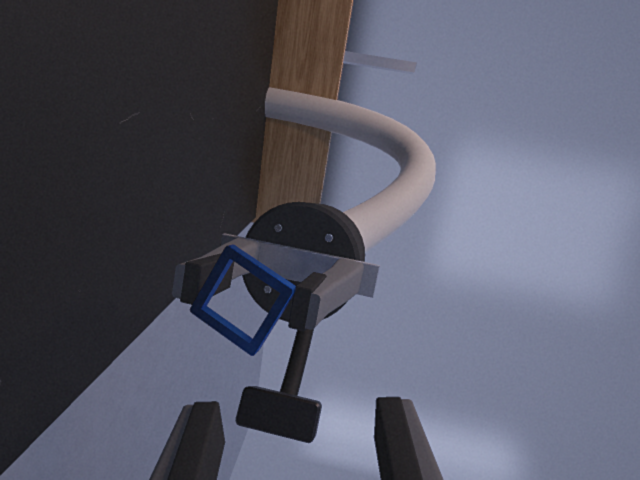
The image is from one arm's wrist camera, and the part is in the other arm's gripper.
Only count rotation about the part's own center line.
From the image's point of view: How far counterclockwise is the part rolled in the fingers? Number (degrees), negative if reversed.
-21.5
